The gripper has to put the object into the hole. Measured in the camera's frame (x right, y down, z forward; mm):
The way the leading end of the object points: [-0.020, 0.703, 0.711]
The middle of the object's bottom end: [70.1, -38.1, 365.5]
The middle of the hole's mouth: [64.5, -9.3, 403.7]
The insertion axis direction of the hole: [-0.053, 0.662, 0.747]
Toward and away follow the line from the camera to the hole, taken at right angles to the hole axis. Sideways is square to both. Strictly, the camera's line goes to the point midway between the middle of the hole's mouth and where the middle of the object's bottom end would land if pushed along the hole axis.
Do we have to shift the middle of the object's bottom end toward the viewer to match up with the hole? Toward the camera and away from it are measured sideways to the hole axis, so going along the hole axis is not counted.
no
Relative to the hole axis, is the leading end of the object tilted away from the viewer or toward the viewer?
toward
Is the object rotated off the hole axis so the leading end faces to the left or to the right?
right
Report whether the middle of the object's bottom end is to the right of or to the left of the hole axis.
right
